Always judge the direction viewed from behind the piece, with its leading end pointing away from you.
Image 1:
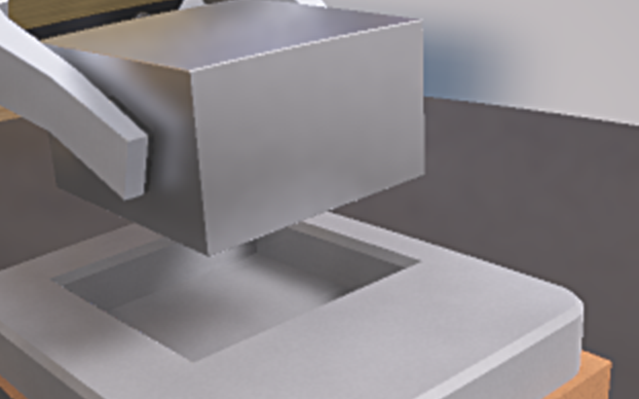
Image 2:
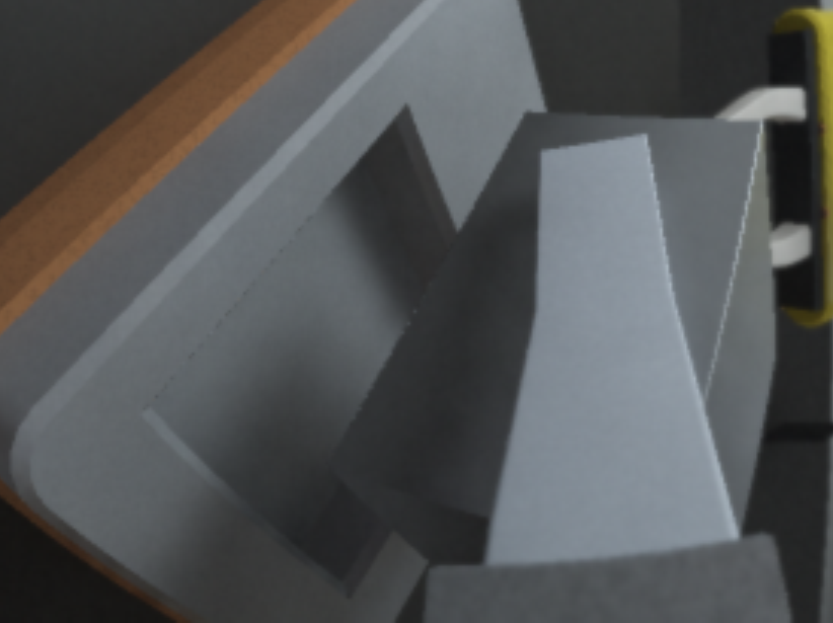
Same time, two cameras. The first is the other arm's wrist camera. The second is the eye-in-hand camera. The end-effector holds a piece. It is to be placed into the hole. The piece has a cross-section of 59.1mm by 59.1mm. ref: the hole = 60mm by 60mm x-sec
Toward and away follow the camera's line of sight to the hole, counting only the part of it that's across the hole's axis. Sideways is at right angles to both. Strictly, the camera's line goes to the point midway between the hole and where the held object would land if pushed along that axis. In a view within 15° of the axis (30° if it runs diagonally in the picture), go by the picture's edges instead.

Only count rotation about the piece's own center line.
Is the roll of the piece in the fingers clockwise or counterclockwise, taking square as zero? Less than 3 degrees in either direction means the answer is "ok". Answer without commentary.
ok

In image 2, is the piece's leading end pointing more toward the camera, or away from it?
away
